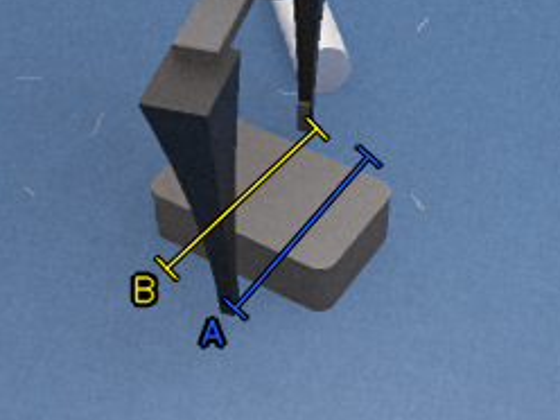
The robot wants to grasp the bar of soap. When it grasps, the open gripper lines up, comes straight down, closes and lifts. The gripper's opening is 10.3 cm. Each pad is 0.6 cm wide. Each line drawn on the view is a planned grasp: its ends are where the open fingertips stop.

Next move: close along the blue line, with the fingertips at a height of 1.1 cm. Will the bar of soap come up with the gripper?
Yes
